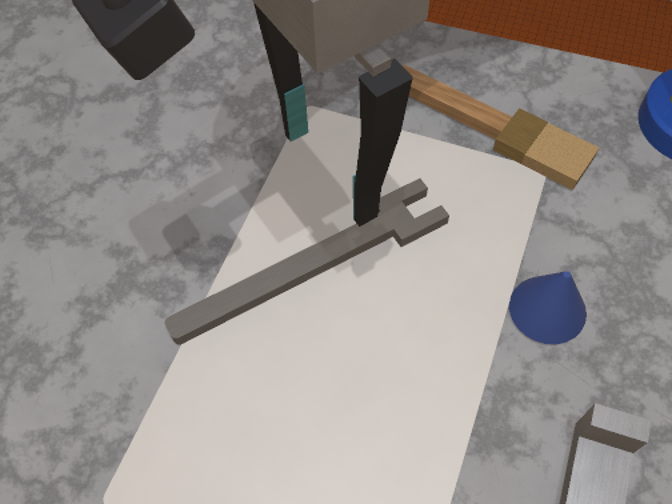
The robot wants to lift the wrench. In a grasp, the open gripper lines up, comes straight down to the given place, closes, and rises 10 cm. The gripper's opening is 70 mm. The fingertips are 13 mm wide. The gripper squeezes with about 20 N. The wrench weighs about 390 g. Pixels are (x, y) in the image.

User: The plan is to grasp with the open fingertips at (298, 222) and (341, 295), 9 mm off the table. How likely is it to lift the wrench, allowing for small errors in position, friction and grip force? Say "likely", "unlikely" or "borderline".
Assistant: borderline
